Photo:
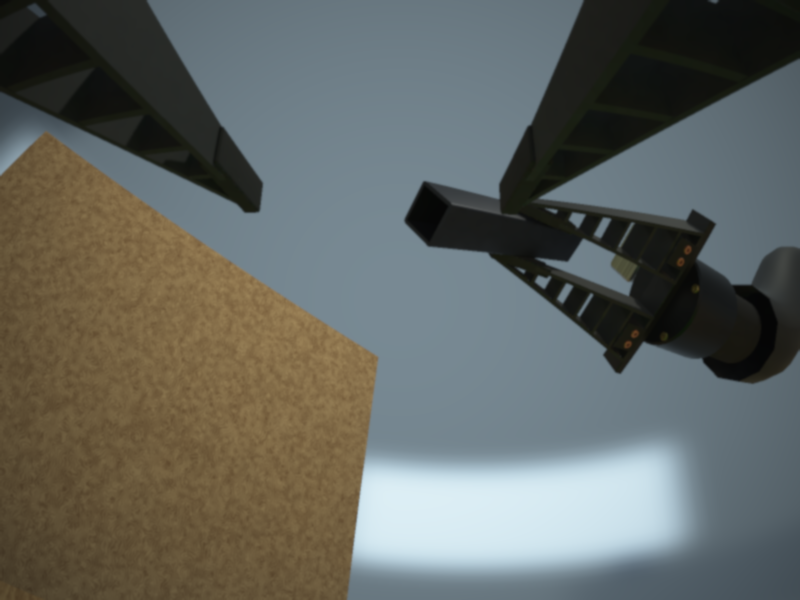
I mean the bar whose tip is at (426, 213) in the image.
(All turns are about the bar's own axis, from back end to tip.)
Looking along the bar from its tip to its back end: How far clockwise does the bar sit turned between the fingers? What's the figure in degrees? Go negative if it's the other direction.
4.6

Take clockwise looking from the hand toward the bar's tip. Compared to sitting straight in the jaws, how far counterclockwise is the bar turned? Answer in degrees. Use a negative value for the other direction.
4.6

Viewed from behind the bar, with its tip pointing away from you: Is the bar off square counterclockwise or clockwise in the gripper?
Counterclockwise

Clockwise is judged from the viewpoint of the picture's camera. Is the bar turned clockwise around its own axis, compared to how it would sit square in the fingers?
Yes
